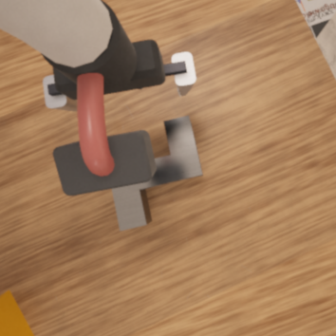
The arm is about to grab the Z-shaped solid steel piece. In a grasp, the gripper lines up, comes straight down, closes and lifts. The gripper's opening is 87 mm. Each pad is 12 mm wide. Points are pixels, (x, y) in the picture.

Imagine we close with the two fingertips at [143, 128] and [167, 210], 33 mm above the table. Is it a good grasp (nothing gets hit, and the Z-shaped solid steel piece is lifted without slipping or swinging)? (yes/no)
no
